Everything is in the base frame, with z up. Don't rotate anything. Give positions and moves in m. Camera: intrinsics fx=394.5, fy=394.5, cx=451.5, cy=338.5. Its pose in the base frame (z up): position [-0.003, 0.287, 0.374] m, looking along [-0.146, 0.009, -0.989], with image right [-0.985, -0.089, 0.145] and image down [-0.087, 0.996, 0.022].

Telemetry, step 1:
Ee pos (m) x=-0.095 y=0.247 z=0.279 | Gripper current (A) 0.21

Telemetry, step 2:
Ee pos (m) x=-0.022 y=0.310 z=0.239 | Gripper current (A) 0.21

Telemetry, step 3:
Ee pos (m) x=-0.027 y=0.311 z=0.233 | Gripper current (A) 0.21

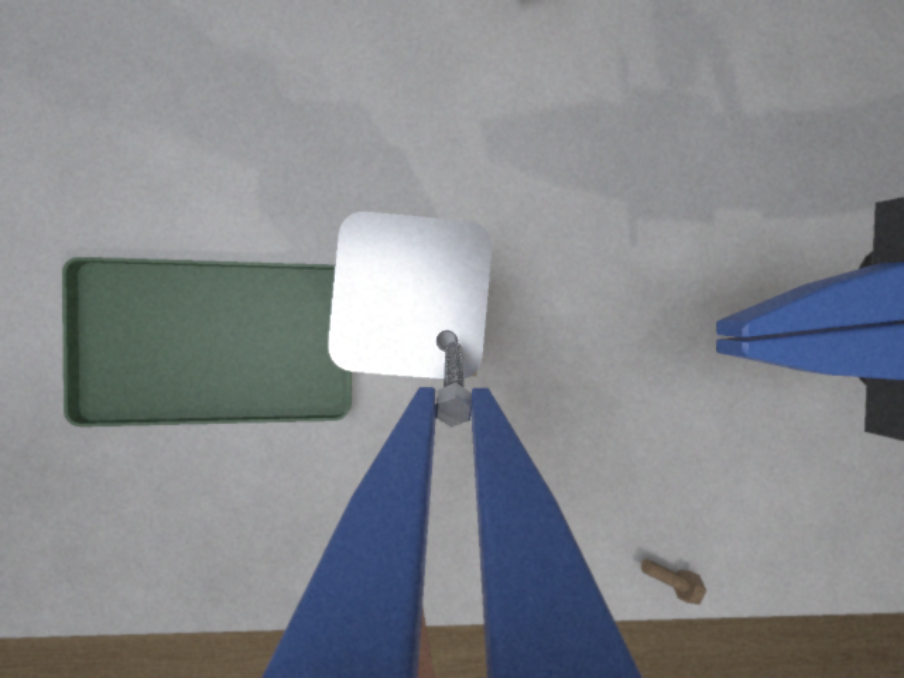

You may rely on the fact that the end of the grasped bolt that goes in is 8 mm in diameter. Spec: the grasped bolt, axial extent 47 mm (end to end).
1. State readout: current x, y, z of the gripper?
x=-0.027 y=0.311 z=0.233
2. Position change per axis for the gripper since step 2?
x=-0.005 y=0.001 z=-0.006
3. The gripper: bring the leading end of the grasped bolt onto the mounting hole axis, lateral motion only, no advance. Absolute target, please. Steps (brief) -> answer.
Now at x=-0.027 y=0.311 z=0.233
Move by x=0.003 y=-0.003 z=0.000
x: -0.027 + 0.003 = -0.024
y: 0.311 - 0.003 = 0.308
z: 0.233 + 0.000 = 0.233
So: x=-0.024 y=0.308 z=0.233
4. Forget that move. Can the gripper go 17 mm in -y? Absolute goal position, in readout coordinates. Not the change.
x=-0.027 y=0.294 z=0.233
